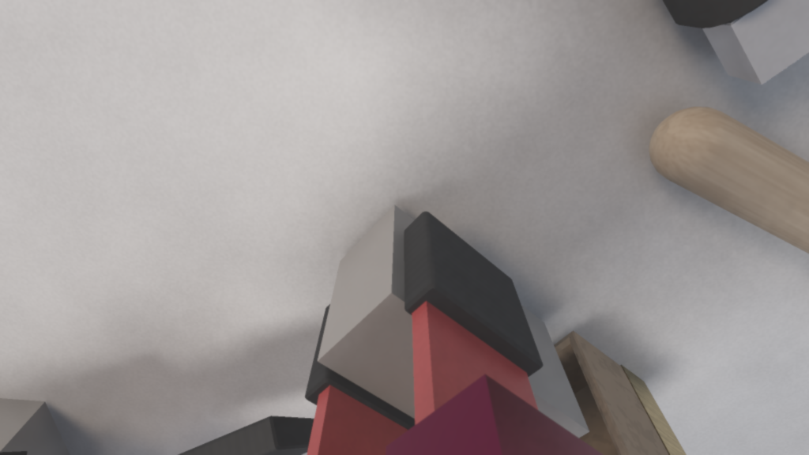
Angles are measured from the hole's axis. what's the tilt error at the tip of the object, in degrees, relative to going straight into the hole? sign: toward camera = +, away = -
-3°
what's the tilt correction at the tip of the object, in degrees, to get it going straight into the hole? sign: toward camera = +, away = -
+3°
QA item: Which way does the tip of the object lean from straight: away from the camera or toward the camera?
The tip leans 3° away from the camera.
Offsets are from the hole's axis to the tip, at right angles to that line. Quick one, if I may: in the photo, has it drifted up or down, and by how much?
Up, 1 mm
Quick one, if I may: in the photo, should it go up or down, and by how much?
Down, 1 mm
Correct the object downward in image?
Yes
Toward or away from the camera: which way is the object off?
Away from the camera
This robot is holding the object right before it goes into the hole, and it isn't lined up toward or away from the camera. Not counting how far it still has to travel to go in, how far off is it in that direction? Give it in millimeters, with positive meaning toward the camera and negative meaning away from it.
-1 mm
